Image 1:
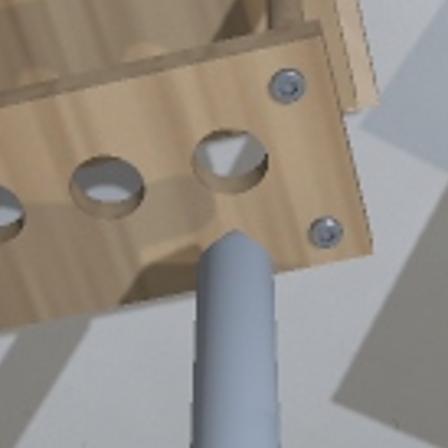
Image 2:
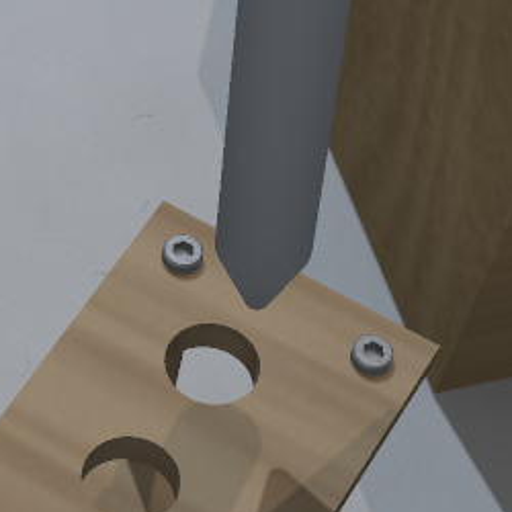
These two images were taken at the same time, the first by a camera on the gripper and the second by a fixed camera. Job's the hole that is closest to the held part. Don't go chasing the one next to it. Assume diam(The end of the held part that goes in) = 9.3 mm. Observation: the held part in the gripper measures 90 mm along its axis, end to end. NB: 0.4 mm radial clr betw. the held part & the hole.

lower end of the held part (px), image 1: (235, 237)
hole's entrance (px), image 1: (229, 162)
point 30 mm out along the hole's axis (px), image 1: (228, 297)
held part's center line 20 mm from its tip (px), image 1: (235, 319)
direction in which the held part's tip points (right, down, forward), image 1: [0.00, -0.55, 0.83]
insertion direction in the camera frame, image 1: [0.00, -0.64, 0.77]
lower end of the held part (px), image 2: (256, 300)
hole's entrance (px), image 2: (212, 363)
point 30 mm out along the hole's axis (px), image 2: (257, 185)
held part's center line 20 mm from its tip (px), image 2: (274, 160)
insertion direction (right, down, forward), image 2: [-0.05, 0.47, 0.88]
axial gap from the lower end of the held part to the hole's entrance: 14 mm
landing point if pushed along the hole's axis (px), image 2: (236, 375)
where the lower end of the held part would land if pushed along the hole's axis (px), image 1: (235, 179)
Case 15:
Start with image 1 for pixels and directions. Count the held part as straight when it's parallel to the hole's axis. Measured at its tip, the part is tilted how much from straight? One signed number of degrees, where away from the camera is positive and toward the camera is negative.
+6°
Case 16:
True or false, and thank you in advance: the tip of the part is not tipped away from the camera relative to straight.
False
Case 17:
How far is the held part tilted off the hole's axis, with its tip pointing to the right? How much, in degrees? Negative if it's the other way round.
0
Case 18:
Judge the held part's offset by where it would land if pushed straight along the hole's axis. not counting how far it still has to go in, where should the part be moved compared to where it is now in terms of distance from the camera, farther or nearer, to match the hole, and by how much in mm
nearer, 3 mm
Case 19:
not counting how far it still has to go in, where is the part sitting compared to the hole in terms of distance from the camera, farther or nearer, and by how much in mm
farther, 3 mm
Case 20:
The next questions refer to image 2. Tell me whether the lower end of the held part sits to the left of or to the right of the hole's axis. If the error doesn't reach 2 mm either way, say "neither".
right
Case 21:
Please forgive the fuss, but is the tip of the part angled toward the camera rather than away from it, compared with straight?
Yes
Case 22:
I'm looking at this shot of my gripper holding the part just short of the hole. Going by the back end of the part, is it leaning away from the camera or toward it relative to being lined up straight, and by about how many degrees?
Away from the camera, 3°
